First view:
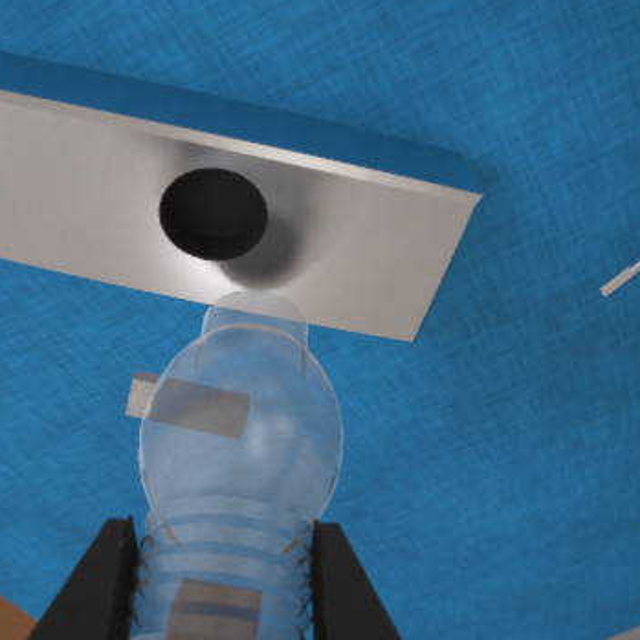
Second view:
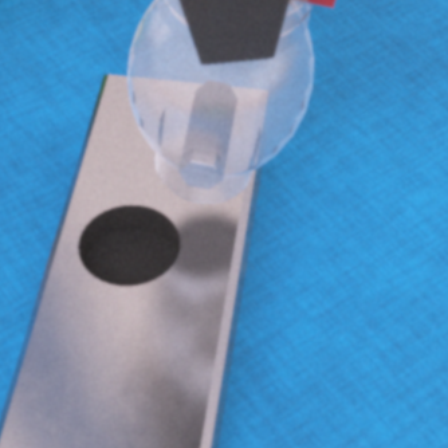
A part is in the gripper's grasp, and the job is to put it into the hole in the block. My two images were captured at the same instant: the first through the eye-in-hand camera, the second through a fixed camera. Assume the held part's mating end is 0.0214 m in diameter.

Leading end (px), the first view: [255, 325]
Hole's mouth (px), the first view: [213, 216]
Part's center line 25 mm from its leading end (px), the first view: [243, 425]
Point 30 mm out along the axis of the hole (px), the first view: [199, 307]
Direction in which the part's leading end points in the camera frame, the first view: [0.11, -0.60, 0.80]
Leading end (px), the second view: [203, 166]
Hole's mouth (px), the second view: [129, 244]
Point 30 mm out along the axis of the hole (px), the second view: [118, 153]
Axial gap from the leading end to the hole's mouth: 14.0 mm
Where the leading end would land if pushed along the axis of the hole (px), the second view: [204, 207]
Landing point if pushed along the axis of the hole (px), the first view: [257, 284]
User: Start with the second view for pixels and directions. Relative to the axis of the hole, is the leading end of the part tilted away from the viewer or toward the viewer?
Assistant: Away
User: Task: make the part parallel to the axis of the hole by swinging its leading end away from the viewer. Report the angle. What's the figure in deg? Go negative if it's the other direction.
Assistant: -4
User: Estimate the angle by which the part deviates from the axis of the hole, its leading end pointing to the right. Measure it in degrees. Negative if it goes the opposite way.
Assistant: -7
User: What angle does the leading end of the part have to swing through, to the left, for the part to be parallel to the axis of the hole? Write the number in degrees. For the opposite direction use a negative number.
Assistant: -7
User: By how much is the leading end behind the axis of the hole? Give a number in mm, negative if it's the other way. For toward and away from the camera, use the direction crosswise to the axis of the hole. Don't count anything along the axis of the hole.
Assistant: 9.3
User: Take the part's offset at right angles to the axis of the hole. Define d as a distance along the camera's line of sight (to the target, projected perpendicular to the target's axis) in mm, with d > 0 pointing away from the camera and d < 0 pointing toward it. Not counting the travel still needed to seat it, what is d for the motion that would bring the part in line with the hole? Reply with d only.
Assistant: -9.3
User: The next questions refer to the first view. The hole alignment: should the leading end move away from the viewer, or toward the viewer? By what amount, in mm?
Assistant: 16.6 mm toward
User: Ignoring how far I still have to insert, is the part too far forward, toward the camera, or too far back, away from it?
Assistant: It's too far back.
